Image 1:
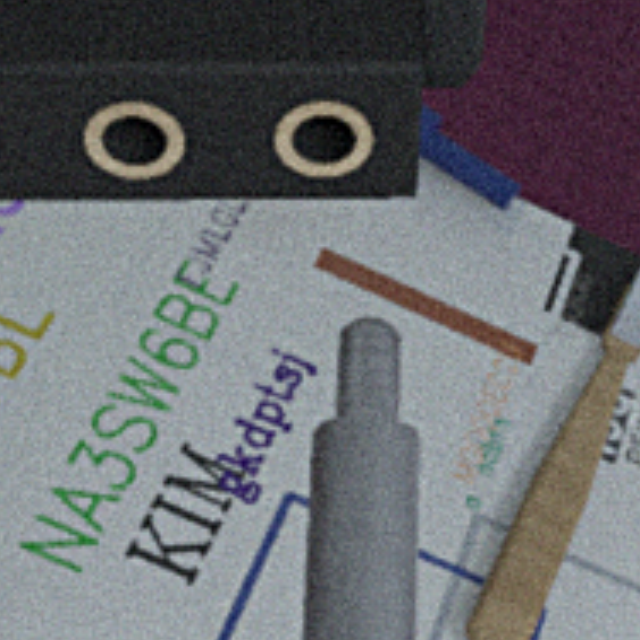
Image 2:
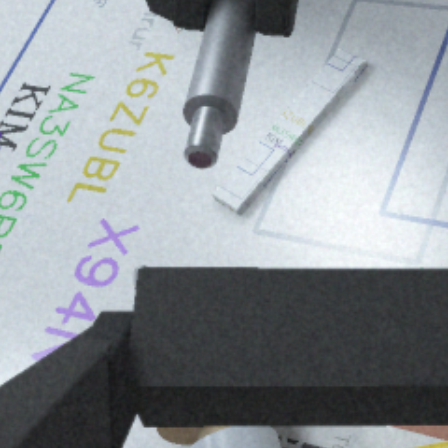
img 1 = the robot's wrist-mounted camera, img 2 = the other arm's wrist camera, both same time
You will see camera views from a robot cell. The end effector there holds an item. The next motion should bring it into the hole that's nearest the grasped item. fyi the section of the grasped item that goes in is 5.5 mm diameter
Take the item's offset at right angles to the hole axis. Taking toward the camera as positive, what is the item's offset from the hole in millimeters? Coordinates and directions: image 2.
-2 mm

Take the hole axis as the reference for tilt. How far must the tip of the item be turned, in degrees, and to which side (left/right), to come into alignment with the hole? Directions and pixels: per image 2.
5.7 degrees, right

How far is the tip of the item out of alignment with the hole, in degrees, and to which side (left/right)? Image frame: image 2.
5.7 degrees, left

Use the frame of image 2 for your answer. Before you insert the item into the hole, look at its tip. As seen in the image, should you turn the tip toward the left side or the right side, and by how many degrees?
The right side, 5.7 degrees

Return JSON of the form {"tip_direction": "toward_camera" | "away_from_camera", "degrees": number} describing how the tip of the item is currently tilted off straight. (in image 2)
{"tip_direction": "toward_camera", "degrees": 13.0}

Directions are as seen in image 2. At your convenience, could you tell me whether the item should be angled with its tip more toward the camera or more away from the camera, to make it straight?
Away

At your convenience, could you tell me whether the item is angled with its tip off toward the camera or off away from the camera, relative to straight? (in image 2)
Toward

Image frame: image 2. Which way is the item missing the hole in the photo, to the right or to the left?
It's missing it to the left.

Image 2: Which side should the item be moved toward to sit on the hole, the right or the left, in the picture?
right

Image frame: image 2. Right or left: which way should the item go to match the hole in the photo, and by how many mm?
Right, 3 mm
